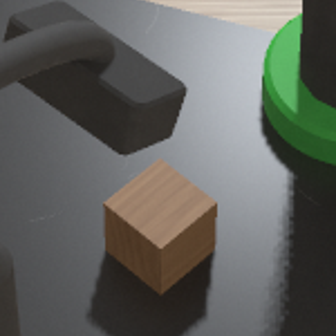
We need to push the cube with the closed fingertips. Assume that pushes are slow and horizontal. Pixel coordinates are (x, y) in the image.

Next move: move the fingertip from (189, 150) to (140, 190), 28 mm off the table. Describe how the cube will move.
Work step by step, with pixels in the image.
In the image, it goes mostly left.
The center of mass is at (160, 226). Projected to the push's height, it's at (160, 212).
The push's line passes above the center of mass.
Pushing left, above the center of mass, turns it counterclockwise.
Answer: It slides, and turns counterclockwise by about 25° (seen from above).
